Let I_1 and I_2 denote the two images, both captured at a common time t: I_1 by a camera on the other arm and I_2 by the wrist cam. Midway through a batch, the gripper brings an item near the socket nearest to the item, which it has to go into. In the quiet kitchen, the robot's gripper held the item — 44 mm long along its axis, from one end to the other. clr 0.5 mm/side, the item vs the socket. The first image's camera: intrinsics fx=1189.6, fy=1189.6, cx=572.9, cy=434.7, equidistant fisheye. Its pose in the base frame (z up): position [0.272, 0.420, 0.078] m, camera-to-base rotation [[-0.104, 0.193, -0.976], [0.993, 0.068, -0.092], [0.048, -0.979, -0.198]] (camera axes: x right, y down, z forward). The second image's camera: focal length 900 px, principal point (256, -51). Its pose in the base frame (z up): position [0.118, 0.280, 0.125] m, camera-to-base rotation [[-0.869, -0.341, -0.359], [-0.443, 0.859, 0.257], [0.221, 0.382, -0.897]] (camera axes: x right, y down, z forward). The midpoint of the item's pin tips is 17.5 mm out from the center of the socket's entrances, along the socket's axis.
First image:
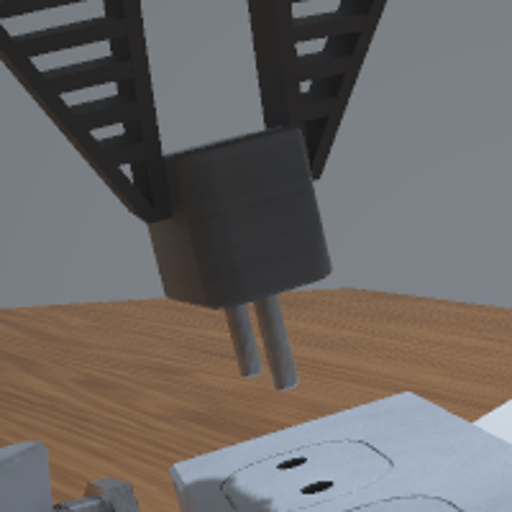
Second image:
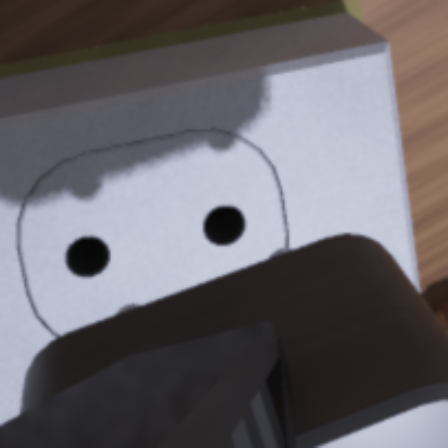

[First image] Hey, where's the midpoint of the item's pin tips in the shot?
(269, 381)
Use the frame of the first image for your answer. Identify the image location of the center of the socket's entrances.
(304, 474)
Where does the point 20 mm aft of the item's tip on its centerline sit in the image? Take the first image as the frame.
(242, 274)
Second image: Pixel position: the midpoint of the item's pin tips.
(208, 290)
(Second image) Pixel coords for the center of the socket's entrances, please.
(156, 240)
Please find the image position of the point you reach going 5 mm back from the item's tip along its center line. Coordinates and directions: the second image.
(214, 312)
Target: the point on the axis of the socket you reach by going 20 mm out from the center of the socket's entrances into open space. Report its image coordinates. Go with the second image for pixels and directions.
(171, 319)
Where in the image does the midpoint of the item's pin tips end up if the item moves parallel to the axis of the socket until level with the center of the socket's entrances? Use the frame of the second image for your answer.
(190, 226)
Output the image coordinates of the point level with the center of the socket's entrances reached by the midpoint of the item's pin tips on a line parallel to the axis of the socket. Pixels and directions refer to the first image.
(292, 470)
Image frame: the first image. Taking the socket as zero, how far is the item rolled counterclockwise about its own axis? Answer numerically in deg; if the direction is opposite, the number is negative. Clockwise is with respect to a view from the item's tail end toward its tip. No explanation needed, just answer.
8
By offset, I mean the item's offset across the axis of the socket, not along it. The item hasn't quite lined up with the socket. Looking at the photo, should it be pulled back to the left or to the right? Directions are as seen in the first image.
It should be pulled back to the right.
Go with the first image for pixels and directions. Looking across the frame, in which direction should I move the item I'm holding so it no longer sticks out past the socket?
To the right.
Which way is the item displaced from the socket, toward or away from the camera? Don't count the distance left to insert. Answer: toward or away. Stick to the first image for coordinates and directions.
away
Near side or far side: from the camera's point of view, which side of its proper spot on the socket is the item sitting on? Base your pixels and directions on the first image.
Far side
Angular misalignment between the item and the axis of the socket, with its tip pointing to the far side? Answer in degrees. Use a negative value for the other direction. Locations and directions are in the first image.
0
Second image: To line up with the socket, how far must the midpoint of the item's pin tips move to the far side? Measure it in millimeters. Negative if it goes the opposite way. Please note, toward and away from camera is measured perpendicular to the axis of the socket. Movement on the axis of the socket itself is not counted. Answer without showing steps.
0.8
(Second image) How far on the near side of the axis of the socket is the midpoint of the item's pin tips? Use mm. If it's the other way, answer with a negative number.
0.8
